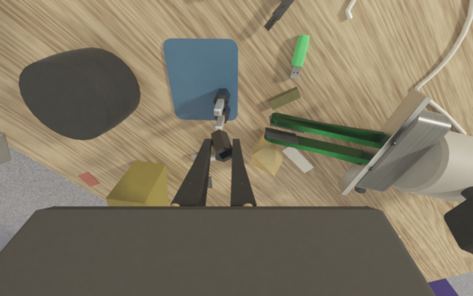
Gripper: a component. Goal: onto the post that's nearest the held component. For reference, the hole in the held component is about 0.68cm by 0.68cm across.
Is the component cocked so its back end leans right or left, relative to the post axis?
right
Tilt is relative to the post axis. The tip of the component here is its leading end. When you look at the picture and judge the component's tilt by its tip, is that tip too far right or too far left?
The tip is too far left.
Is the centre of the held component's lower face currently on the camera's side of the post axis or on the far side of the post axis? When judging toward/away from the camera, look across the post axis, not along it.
camera's side
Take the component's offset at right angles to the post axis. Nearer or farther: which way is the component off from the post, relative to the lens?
Nearer
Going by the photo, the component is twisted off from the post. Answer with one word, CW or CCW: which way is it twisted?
CCW
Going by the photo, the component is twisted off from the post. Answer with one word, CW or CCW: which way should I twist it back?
CW
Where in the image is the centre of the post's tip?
(218, 129)
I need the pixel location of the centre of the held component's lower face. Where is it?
(218, 136)
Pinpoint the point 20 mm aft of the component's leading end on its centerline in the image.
(223, 151)
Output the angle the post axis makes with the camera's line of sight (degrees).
29.5 degrees
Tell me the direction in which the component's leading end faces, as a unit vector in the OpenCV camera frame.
[-0.24, -0.63, 0.74]
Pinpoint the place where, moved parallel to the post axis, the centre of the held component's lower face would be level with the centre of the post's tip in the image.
(221, 126)
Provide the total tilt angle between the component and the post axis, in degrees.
18.4 degrees
